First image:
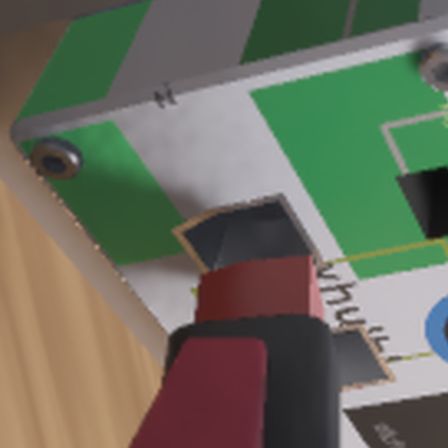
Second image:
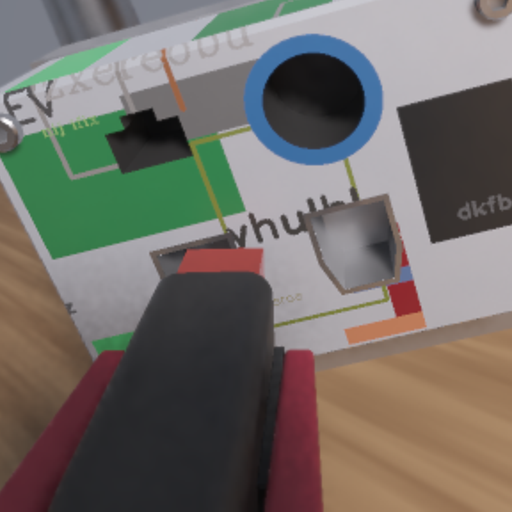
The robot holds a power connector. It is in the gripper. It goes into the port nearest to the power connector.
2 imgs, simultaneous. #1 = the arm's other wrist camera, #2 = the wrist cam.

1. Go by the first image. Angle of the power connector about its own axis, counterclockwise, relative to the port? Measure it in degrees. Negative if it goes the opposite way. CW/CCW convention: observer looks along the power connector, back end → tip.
-15
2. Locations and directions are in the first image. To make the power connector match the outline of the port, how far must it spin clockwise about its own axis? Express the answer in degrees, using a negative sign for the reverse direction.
-15
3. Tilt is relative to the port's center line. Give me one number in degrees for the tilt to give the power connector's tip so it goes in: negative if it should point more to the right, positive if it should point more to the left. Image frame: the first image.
-7°
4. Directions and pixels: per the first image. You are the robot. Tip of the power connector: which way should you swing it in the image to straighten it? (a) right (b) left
a
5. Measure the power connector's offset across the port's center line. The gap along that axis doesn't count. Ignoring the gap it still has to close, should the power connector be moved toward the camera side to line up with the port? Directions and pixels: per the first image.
Yes
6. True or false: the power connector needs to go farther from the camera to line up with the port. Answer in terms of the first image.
False
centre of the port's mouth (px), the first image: (247, 243)
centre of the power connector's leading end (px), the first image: (263, 288)
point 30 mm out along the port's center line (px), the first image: (195, 432)
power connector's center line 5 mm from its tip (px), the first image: (260, 317)
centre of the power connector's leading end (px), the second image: (227, 289)
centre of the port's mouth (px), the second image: (206, 283)
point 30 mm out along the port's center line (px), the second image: (153, 445)
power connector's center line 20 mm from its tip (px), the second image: (204, 376)
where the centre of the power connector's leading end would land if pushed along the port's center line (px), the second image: (232, 273)
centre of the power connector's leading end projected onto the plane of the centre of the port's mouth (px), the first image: (268, 266)
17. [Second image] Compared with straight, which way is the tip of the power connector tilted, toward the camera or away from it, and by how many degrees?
Away from the camera, 7°
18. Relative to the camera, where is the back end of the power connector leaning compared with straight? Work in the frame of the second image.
Toward the camera
